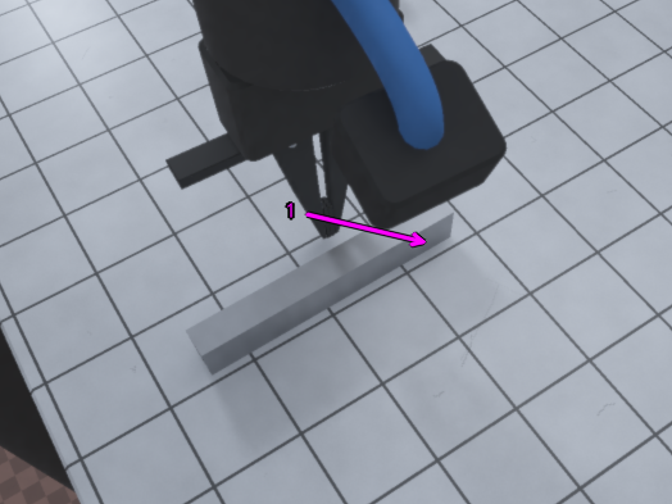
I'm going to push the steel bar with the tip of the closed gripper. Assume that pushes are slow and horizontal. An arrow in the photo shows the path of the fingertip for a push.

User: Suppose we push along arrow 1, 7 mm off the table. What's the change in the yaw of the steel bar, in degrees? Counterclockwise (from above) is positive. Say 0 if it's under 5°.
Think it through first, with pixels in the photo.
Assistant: The push goes from (307, 214) to (423, 241).
In the photo, it goes mostly right.
The center of mass is at (327, 280).
The push's line passes above the center of mass.
Pushing right, above the center of mass, turns it clockwise.
Answer: -12
